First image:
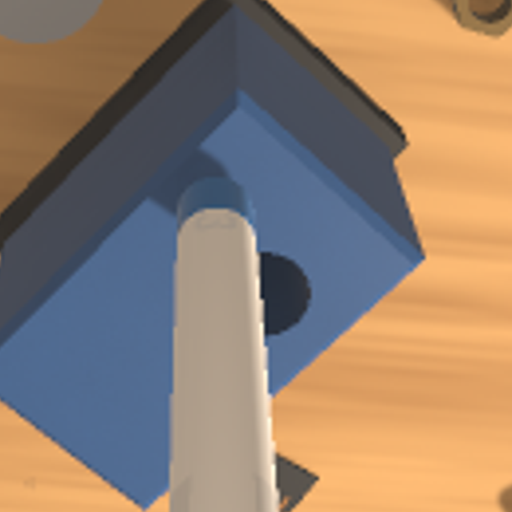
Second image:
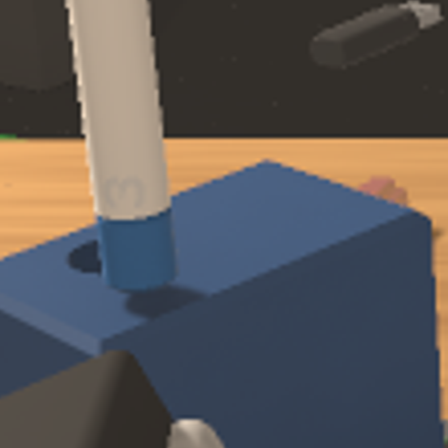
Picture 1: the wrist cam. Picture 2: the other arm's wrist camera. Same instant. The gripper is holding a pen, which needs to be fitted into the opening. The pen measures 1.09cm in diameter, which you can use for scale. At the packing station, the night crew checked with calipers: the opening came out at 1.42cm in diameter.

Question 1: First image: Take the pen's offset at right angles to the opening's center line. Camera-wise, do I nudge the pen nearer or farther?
farther
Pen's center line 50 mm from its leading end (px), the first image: (220, 395)
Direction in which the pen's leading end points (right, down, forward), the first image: [0.00, -0.47, 0.88]
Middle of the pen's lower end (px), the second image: (142, 281)
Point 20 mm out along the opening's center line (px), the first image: (268, 358)
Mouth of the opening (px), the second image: (113, 254)
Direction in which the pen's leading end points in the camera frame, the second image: [0.08, 0.93, 0.35]
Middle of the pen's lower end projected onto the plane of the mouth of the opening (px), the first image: (215, 202)
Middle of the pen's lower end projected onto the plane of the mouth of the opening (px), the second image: (143, 295)
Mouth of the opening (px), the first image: (263, 295)
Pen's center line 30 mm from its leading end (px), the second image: (117, 82)
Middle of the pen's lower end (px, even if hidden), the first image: (215, 208)
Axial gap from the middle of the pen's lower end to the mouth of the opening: 2 mm
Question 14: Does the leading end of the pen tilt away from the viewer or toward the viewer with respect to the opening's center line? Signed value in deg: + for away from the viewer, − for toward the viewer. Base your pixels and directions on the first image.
-2
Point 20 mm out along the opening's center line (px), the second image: (98, 131)
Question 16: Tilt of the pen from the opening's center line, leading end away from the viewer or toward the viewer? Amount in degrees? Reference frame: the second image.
Toward, 3°
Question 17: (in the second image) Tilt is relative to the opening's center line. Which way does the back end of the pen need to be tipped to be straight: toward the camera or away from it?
The back end needs to be tipped toward the camera.
